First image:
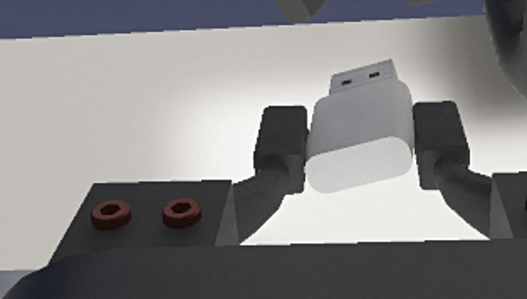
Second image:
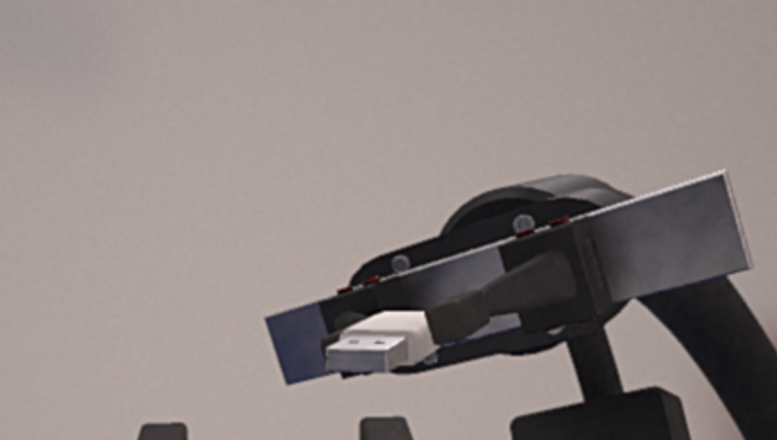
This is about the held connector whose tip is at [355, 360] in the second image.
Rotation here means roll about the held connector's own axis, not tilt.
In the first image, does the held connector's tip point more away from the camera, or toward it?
away

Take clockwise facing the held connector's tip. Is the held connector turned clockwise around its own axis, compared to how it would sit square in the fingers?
yes

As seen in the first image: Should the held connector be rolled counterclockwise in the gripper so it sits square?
no
